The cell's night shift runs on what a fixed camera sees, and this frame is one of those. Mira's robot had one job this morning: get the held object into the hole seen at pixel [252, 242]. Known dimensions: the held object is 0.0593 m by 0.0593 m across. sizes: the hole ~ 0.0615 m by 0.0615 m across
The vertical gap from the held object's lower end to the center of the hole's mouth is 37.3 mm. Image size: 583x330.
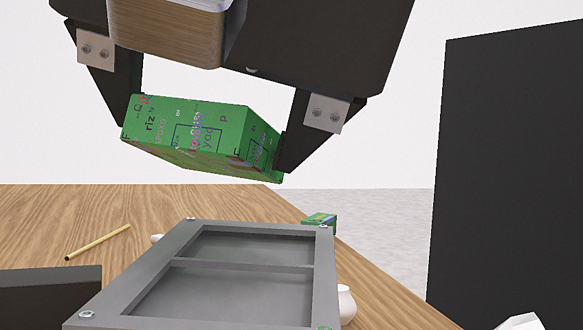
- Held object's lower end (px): [205, 164]
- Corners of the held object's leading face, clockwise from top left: [122, 141], [235, 158], [279, 184], [183, 168]
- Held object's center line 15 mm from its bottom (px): [212, 134]
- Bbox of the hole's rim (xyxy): [173, 224, 315, 265]
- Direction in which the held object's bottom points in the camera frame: [-0.20, 0.96, -0.17]
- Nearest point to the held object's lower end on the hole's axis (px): [255, 166]
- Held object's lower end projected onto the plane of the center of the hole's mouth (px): [203, 239]
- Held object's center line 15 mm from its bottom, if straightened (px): [206, 133]
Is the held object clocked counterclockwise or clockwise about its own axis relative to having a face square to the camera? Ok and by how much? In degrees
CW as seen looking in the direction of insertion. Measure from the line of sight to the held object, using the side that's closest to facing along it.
Clockwise, 29 degrees
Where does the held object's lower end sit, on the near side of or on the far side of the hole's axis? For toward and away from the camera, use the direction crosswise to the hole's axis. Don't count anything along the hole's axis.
Far side
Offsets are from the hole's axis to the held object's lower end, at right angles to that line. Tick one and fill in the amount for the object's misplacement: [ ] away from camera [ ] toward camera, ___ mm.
Away from camera, 4.7 mm
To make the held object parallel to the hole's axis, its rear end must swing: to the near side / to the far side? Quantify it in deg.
Near side, 16 degrees
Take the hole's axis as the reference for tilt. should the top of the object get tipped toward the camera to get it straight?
yes
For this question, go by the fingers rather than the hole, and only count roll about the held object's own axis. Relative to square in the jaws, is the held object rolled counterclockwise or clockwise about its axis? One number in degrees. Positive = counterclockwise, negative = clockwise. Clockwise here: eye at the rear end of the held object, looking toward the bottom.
-20
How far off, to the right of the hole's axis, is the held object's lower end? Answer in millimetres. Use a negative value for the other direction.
-23.7
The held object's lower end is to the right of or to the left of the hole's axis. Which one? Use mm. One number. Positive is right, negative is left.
-23.7
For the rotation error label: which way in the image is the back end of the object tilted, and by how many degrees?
Right, 11°
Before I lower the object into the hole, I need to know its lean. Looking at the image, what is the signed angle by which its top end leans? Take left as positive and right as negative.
-11°
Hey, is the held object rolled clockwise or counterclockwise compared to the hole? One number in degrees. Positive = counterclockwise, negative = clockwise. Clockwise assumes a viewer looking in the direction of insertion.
-17
